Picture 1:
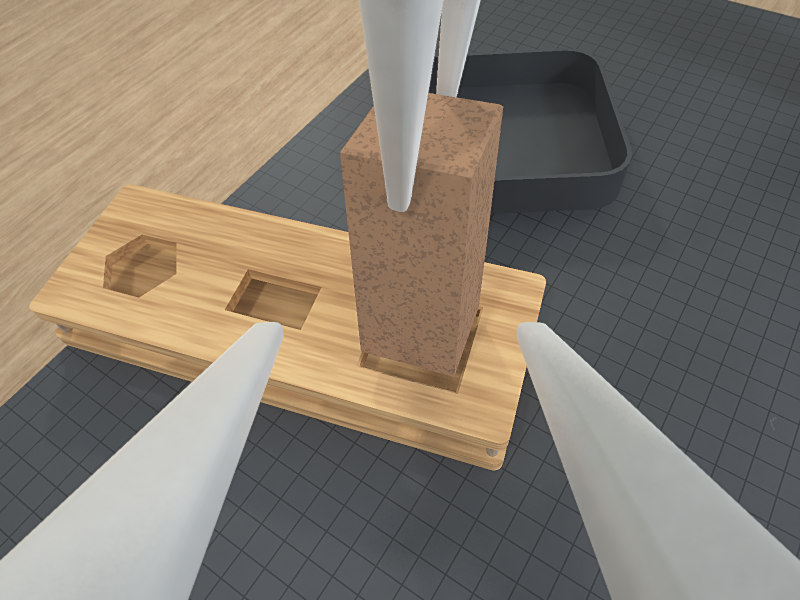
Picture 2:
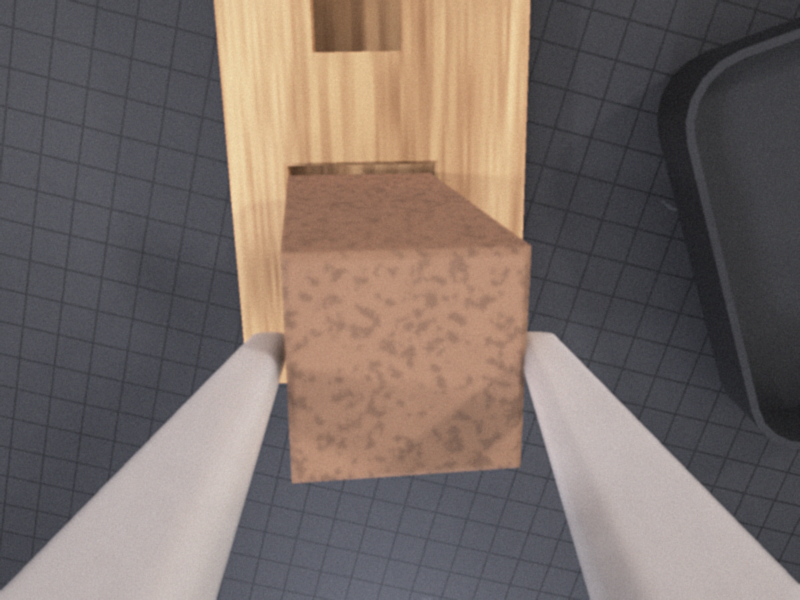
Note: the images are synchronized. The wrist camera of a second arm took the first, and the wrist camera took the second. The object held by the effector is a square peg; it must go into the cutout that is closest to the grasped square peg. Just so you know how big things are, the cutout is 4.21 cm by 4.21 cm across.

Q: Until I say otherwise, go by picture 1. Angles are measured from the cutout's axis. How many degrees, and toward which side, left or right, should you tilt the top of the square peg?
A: 2 degrees, left
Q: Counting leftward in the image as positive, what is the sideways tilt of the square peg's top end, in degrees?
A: -2°
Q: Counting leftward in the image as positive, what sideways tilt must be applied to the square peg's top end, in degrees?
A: 2°
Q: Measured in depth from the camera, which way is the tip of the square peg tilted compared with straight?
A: Toward the camera
